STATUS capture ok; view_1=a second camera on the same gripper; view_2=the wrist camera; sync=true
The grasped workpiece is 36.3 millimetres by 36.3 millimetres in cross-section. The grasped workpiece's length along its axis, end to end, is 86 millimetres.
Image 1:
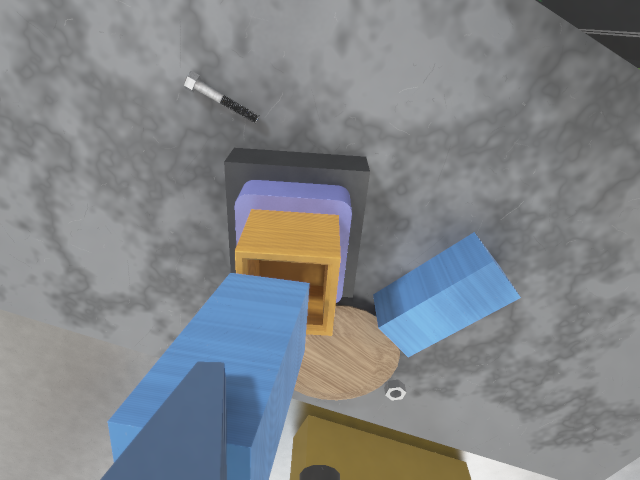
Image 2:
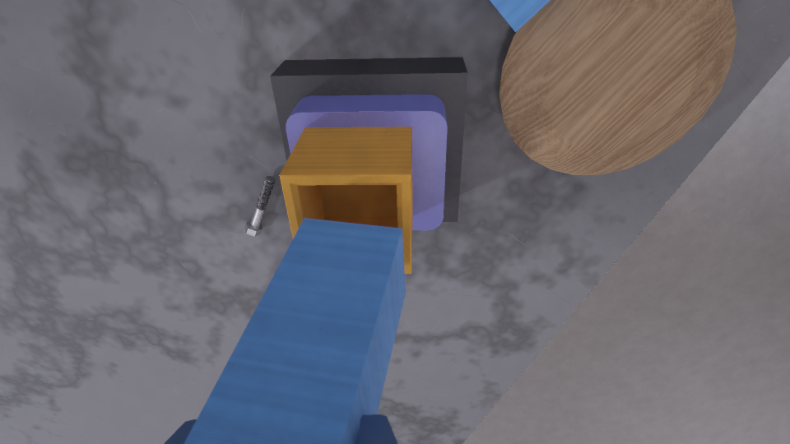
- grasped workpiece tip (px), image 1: (268, 313)
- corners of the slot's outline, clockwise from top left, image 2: (295, 188), (396, 187), (398, 264), (310, 264)
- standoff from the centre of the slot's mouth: 8.6 mm
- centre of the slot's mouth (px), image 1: (286, 296)
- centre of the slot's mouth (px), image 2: (350, 228)
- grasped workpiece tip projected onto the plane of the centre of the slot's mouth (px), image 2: (360, 243)
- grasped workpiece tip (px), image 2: (357, 257)
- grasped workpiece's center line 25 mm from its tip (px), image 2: (338, 310)

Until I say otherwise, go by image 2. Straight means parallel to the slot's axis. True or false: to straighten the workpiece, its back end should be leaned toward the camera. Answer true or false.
true

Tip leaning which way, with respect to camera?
Toward the camera.

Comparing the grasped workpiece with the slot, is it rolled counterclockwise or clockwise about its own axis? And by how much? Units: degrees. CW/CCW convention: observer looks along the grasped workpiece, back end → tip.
0°
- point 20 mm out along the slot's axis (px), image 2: (342, 262)

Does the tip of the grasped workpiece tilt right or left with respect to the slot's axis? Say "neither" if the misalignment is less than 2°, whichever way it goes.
right

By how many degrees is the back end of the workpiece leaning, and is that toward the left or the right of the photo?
7°, toward the left.
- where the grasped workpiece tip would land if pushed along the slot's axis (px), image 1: (270, 301)
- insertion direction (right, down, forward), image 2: [0.04, -0.58, 0.81]
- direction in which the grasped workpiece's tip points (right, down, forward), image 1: [0.15, -0.34, 0.93]
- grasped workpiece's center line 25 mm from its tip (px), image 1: (252, 345)

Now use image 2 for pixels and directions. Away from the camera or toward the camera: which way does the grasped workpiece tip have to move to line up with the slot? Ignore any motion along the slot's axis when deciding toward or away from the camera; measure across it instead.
toward

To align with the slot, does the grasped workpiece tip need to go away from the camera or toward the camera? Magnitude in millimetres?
6.5 mm toward
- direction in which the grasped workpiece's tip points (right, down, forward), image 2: [0.20, -0.67, 0.71]

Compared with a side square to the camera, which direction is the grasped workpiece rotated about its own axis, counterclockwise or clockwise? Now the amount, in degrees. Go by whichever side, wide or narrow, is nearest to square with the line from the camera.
19° counterclockwise
